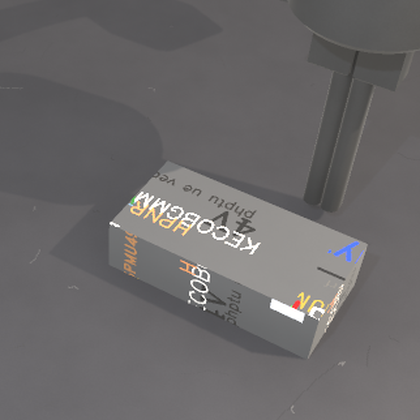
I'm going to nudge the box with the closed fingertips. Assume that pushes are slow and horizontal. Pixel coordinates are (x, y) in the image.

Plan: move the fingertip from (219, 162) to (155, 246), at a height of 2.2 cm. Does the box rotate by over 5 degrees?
Yes.
